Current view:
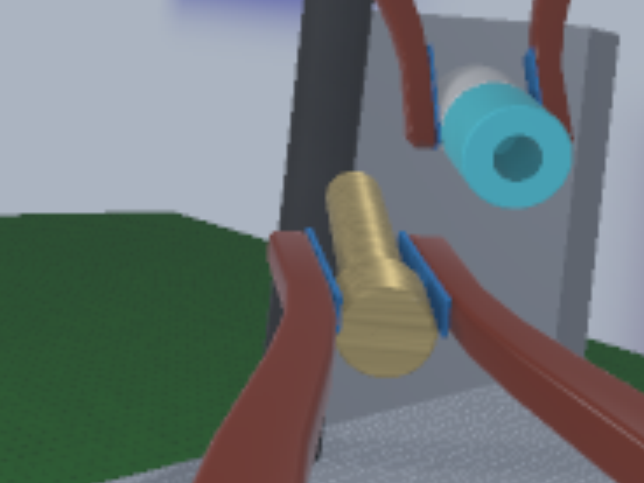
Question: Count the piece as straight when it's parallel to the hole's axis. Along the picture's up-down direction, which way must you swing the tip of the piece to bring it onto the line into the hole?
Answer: Downward
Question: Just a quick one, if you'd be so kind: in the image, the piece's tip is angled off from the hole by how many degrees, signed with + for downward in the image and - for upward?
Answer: -2.4°
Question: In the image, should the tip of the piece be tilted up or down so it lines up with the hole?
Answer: down
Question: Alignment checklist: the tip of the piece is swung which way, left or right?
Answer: right
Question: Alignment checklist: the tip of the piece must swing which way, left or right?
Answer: left
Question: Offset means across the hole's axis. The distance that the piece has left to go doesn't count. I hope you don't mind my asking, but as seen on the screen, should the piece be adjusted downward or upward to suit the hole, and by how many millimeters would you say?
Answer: Downward, 2.7 mm
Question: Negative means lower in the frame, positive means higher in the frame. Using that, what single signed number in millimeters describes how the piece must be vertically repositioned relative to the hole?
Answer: -2.7 mm
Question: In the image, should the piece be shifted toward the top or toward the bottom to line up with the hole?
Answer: Toward the bottom
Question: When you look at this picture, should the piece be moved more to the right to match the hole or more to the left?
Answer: right
